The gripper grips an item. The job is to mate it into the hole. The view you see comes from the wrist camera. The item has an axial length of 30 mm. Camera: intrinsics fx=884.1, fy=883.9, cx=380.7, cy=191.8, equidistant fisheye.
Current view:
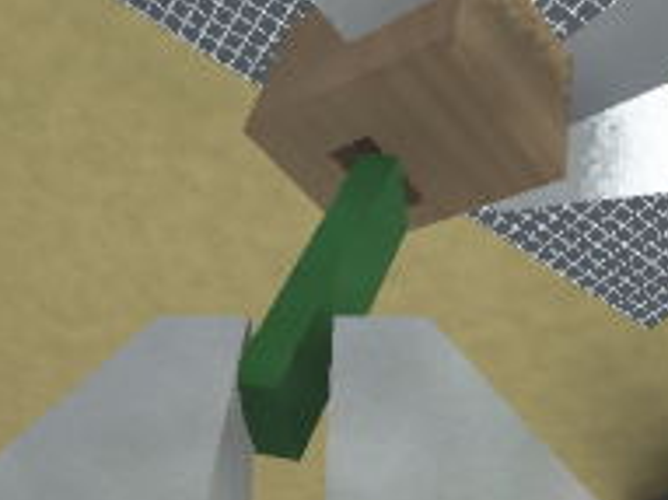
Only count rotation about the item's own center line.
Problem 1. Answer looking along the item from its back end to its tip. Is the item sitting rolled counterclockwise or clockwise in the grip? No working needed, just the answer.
counterclockwise
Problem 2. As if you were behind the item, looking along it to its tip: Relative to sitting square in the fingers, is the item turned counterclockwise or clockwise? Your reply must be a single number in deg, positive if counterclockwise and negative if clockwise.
+8
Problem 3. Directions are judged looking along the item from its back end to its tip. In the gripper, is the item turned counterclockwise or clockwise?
counterclockwise
